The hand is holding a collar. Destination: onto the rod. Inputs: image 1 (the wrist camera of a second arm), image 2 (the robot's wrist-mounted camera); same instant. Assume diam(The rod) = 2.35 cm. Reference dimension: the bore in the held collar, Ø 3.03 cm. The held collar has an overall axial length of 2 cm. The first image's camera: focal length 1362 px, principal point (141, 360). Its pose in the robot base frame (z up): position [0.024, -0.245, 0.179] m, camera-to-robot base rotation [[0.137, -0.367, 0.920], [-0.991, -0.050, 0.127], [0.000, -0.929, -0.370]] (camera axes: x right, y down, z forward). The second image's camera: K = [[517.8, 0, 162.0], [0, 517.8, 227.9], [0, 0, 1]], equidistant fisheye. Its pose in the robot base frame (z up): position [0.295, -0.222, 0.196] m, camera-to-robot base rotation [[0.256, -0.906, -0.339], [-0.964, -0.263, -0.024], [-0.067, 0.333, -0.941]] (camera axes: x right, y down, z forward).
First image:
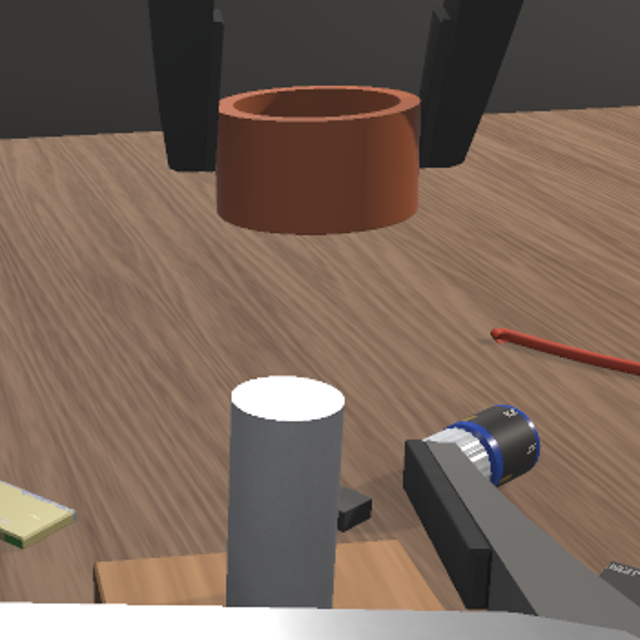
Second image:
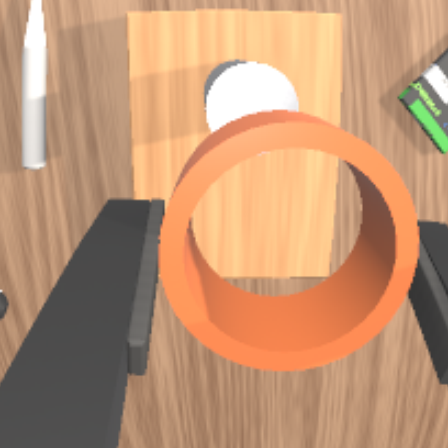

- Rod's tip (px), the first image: (287, 397)
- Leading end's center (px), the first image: (316, 209)
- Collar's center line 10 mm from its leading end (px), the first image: (316, 156)
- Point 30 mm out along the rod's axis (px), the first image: (293, 259)
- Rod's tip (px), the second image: (252, 109)
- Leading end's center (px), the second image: (278, 216)
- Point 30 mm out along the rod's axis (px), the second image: (268, 126)
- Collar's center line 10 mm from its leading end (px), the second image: (284, 234)
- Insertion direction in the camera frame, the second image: [0.07, -0.33, 0.94]
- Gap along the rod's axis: 44.1 mm
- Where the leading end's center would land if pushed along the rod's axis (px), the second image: (253, 163)
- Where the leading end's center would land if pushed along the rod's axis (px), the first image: (306, 424)
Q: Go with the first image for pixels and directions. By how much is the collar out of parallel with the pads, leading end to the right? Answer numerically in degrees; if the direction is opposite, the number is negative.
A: 2.6
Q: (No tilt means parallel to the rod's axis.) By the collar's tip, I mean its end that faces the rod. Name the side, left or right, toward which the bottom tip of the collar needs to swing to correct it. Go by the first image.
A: left
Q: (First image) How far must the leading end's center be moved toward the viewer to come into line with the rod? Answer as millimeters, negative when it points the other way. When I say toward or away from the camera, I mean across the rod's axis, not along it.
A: -13.2
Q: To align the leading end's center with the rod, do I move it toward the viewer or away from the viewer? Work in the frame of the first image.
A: Away
